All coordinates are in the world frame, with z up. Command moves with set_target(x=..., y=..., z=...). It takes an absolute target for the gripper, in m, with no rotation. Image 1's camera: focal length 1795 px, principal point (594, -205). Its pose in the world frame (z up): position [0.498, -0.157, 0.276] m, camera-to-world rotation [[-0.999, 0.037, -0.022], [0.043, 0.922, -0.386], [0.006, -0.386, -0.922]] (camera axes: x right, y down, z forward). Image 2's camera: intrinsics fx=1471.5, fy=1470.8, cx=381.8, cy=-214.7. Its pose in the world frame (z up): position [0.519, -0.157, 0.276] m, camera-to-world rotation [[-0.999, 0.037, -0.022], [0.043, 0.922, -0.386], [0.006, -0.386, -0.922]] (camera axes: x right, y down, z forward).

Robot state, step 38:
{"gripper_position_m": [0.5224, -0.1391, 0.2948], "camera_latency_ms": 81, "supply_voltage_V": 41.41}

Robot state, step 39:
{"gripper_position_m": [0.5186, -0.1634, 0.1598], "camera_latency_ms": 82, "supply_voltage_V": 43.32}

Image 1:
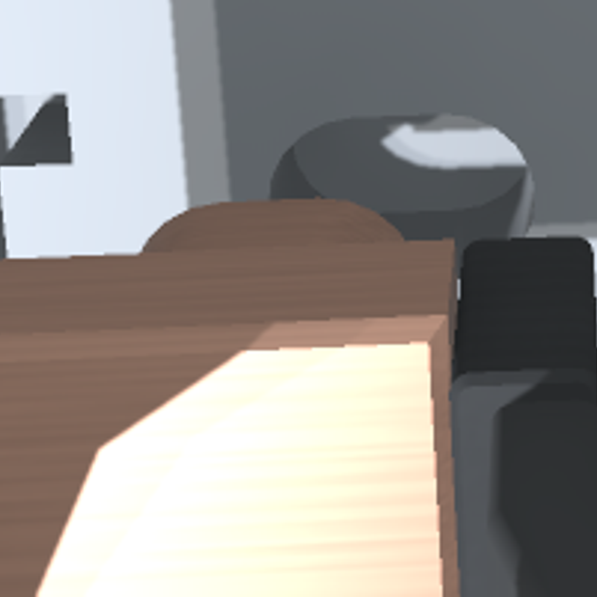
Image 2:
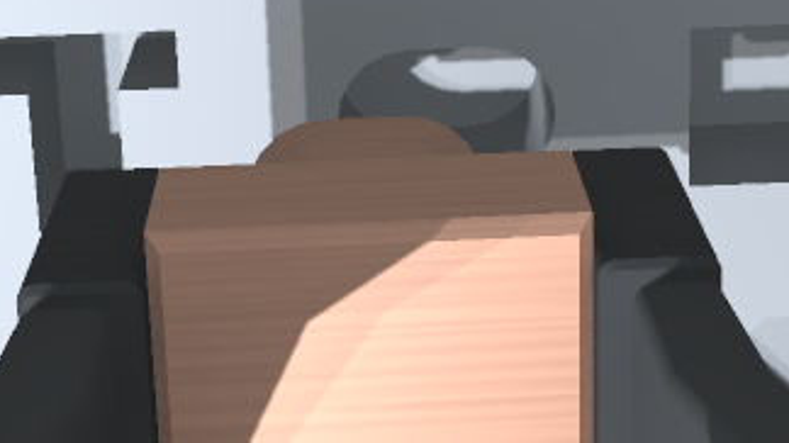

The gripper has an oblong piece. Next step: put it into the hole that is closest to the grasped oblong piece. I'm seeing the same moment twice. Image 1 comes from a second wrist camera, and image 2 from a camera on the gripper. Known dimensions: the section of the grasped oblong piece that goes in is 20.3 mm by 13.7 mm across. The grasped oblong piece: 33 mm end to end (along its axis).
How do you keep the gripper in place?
set_target(x=0.5186, y=-0.1634, z=0.1598)
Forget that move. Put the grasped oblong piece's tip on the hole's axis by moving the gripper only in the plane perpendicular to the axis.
set_target(x=0.5107, y=-0.1638, z=0.1600)
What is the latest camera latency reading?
82 ms
